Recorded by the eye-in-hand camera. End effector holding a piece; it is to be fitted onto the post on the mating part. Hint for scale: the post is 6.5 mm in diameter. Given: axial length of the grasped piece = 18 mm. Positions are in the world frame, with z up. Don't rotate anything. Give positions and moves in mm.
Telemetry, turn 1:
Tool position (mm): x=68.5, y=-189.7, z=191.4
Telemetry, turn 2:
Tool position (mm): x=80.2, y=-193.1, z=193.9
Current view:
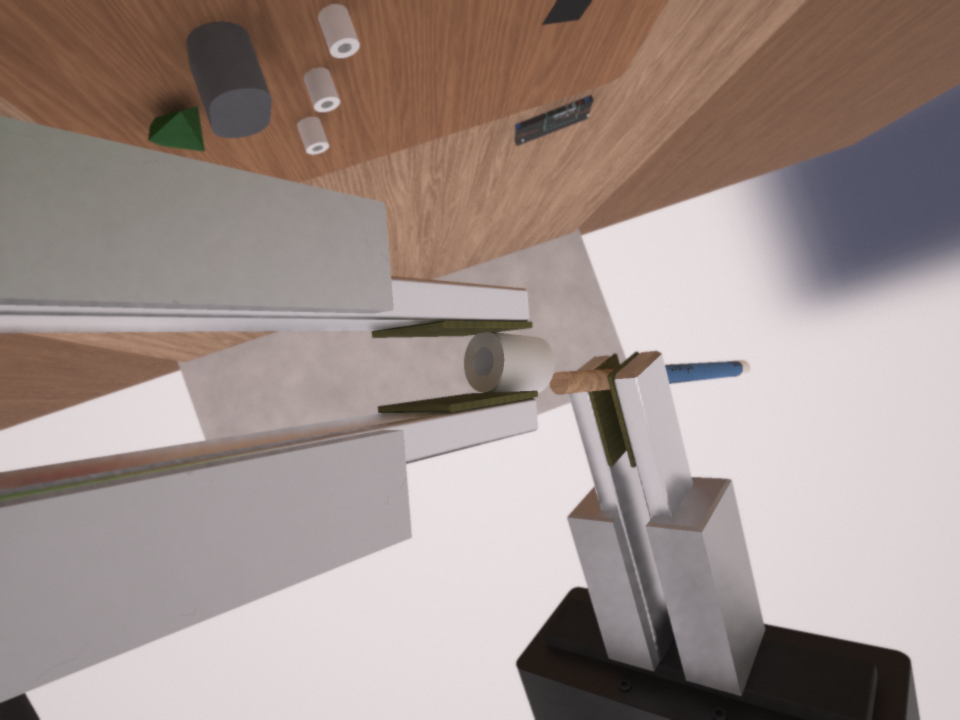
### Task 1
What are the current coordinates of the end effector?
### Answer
x=80.2, y=-193.1, z=193.9
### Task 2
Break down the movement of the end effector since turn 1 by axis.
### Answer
x=11.7, y=-3.4, z=2.5
